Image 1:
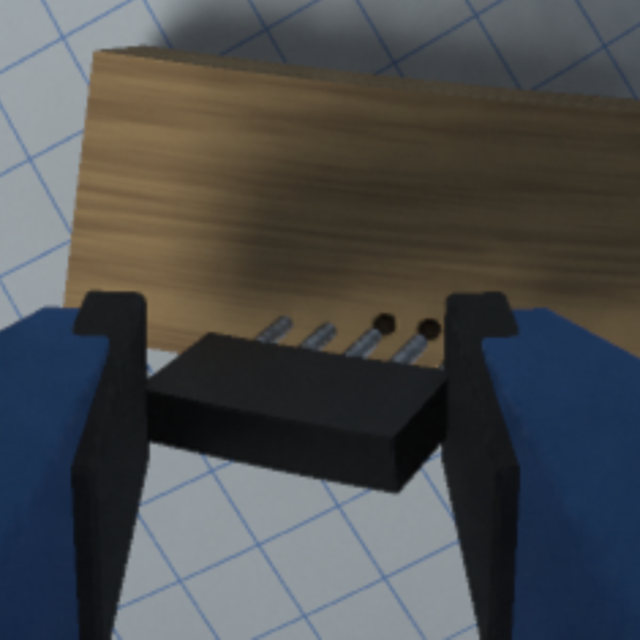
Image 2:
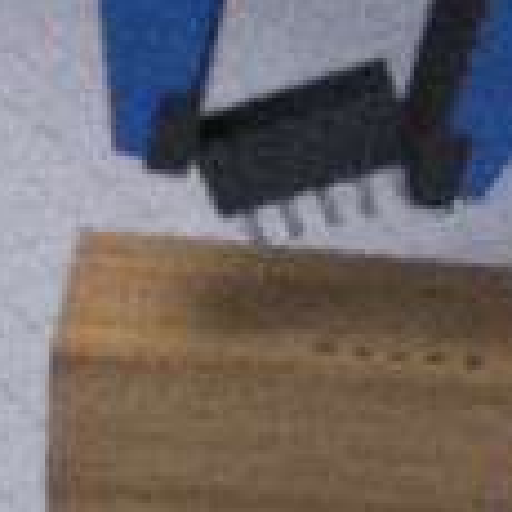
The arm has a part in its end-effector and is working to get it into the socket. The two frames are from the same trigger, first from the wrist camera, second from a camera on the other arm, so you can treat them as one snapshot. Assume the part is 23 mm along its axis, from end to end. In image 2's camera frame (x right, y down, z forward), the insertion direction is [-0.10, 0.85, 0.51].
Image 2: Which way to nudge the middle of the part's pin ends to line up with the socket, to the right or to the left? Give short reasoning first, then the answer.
Leading end at [335, 224], socket at [400, 354]
Gap along the axis ≈ 17.9 mm
Pushed straight in, it lands at [321, 337]
Its miss has a component of 80.3 px to the left
Scale that way ≈ 7.32 px/mm
Offset = 80.3 / 7.32 = 11.0 mm
So: Right
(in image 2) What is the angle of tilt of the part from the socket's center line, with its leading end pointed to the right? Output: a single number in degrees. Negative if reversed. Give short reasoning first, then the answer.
Leading end at [335, 224]
20 mm back along its center line: [292, 118]
If it were straight, that would be at [351, 86]
The difference has a component of 53.0 px to the left
At about 7.97 px/mm, that's 53.0 / 7.97 = 6.6 mm
Its rear end leans asin(6.6 / 20) = 19° that way, so its leading end points to the right
So: 19
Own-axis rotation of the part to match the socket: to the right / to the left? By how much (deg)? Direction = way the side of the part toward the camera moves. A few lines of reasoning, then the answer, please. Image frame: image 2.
Across its leading end, its midline runs from [255, 248] to [415, 199]
Matched to the socket, that would run from [254, 241] to [417, 207]
So it's rolled about 7° to the right
So: 7° left
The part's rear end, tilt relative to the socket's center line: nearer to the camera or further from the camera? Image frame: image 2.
Nearer
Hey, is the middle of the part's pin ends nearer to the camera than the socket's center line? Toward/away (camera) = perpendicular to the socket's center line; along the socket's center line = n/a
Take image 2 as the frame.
No
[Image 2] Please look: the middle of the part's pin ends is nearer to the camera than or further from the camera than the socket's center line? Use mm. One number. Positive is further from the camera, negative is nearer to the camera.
1.5
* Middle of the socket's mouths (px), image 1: [474, 334]
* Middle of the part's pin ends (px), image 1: [373, 337]
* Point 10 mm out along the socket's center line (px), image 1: [475, 353]
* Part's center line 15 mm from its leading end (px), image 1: [302, 404]
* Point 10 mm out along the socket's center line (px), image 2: [409, 291]
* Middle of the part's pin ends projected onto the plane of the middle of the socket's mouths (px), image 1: [381, 304]
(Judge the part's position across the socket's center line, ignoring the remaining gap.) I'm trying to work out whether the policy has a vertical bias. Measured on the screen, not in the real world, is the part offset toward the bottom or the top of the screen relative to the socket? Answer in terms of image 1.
Top
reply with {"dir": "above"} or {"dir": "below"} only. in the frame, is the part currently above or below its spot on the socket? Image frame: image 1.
{"dir": "above"}
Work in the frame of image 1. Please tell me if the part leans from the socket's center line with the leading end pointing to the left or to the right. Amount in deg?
23° right
